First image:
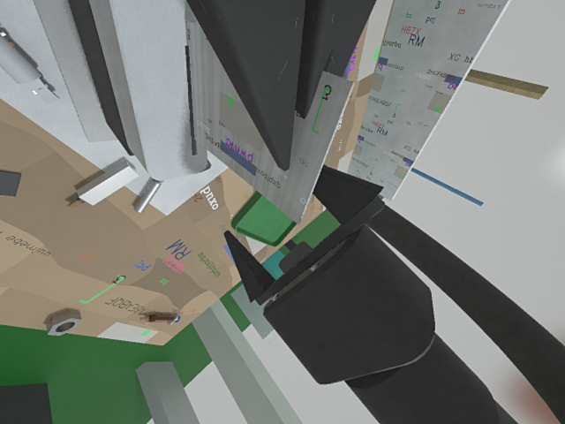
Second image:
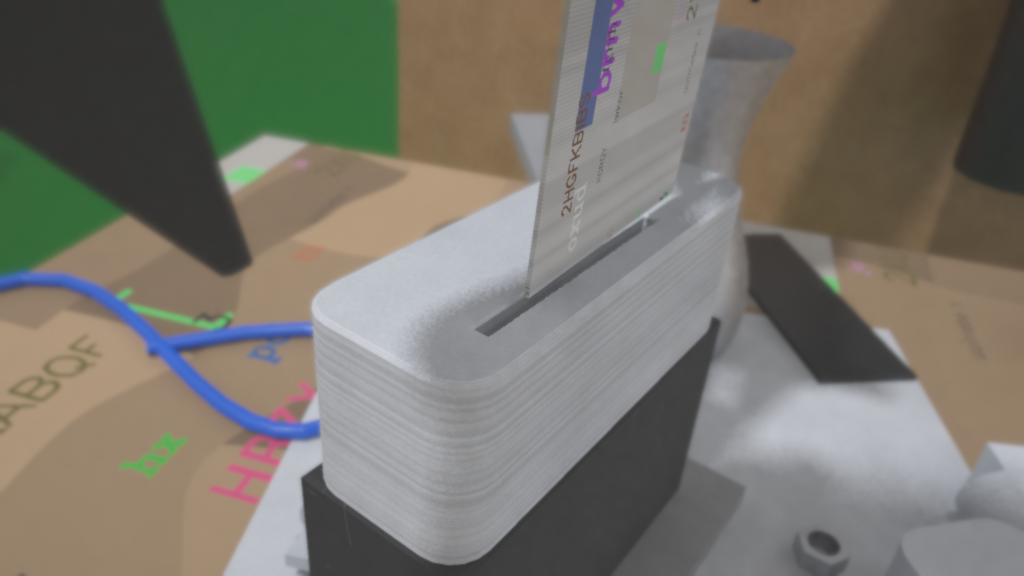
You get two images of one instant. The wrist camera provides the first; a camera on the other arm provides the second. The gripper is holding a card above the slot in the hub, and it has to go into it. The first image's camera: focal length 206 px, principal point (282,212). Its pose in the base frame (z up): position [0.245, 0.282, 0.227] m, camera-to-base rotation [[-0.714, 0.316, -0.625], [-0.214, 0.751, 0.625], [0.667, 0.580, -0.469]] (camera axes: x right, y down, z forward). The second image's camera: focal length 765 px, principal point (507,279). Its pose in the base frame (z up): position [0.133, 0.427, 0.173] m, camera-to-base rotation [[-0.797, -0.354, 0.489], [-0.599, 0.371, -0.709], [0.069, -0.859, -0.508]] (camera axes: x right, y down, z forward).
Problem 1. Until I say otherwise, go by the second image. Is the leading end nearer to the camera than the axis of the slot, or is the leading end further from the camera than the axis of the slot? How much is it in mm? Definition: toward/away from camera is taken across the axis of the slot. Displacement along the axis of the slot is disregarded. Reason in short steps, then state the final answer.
The second image: leading end at (607,238), slot at (578,265)
The first image: leading end at (192,89), slot at (192,109)
Let g be the gap along the axis, d the offset away from the second image's camera, and s the offset to the right in the second image
s ≈ 4.6 mm
In the second image it looks 5.7 mm out along the axis: 0.88 g + 0.48 d - 0.01 s = 5.7
In the first image it looks -4.5 mm out along the axis: 0.48 g - 0.78 d + 0.39 s = -4.5
Solving: g = 1.6 mm, d = 9.0 mm
Answer: 9.0 mm further

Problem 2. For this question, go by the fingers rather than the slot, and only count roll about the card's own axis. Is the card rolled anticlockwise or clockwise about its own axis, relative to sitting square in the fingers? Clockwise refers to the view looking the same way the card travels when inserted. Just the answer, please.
clockwise

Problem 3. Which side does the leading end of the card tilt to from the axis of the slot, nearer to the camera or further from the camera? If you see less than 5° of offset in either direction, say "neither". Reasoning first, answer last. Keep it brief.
Leading end at (607,238)
30 mm back along its center line: (638,84)
If it were straight, that would be at (631,80)
The difference has a component of 2.2 px nearer to the camera
At about 1.63 px/mm, that's 2.2 / 1.63 = 1.3 mm
Its tail end leans asin(1.3 / 30) = 2° that way, so its leading end points further from the camera
Answer: neither

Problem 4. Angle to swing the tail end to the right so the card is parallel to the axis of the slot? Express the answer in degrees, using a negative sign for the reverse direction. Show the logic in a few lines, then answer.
Leading end at (607,238)
30 mm back along its center line: (638,84)
If it were straight, that would be at (631,80)
The difference has a component of 7.3 px to the right
At about 6.02 px/mm, that's 7.3 / 6.02 = 1.2 mm
Its tail end leans asin(1.2 / 30) = 2° that way, so its leading end points to the left
Answer: -2

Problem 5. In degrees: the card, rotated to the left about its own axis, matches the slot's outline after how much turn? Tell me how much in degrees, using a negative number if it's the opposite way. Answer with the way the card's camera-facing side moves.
+1

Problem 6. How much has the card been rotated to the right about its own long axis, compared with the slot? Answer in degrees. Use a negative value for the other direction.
+1
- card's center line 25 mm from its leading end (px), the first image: (219,107)
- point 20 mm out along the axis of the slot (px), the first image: (210,122)
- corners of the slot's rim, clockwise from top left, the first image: (185,45), (191,46), (197,155), (192,155)
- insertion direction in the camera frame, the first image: [-0.67, -0.58, 0.47]
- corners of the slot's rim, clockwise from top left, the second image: (473,327), (644,214), (657,219), (488,334)
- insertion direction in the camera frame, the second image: [-0.07, 0.86, 0.51]
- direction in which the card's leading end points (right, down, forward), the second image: [-0.10, 0.83, 0.55]
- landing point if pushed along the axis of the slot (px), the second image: (606,246)
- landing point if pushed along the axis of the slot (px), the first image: (190,88)

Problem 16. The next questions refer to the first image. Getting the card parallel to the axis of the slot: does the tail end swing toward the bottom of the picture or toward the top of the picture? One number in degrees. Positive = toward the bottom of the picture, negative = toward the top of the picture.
-2
